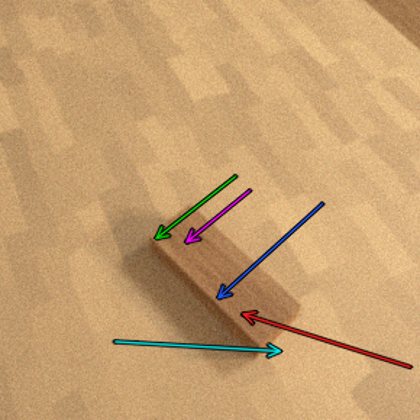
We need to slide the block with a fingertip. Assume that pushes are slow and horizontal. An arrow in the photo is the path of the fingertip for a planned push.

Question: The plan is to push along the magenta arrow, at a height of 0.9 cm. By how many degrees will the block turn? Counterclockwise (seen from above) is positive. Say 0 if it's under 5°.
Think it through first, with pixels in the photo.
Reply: The push goes from (250, 190) to (186, 241).
In the photo, it goes mostly left.
The center of mass is at (221, 276).
The push's line passes above the center of mass.
Pushing left, above the center of mass, turns it counterclockwise.
Answer: 31
